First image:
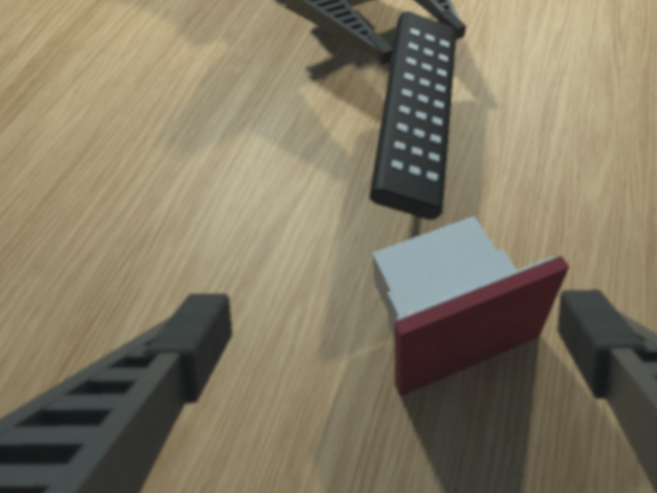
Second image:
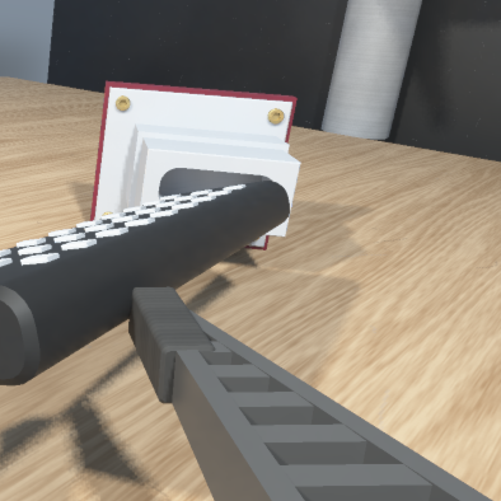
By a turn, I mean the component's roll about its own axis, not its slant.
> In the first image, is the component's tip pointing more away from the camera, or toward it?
toward

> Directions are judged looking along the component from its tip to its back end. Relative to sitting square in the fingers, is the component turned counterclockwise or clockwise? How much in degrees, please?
clockwise, 13°

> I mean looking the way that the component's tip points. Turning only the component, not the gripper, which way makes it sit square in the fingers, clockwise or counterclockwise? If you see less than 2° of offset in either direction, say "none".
clockwise

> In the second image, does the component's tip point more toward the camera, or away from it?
away
